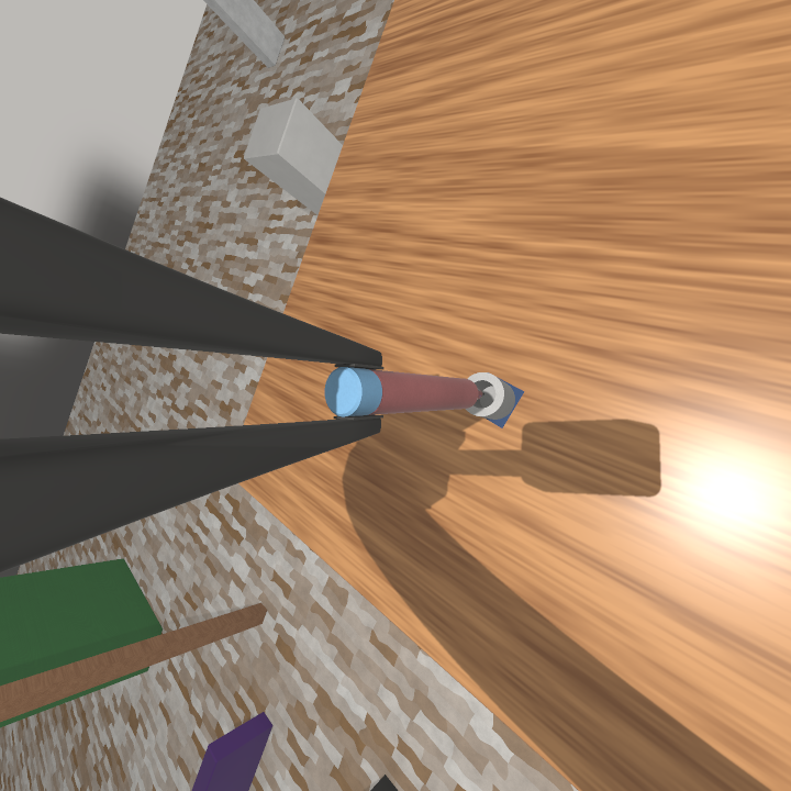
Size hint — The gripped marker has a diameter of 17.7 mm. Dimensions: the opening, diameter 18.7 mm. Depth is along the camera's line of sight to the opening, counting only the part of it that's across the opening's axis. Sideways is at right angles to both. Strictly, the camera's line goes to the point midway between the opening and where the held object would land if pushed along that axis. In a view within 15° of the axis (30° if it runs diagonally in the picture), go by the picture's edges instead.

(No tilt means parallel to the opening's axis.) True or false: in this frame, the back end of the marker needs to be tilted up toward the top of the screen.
True
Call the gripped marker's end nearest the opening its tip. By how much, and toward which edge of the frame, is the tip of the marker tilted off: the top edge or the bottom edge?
8.0° toward the top edge
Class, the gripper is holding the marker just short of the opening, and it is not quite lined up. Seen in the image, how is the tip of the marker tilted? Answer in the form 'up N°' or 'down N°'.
up 8.0°
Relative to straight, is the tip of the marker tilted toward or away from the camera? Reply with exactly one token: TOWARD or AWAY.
TOWARD
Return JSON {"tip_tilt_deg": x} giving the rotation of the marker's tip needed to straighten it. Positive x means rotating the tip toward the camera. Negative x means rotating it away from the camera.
{"tip_tilt_deg": -2.4}
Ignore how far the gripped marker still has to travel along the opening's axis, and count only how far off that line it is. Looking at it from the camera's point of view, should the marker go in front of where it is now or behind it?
behind
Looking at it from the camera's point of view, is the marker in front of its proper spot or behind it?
front
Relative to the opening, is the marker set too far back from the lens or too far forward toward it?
Too far forward toward the lens, 1.3 mm.
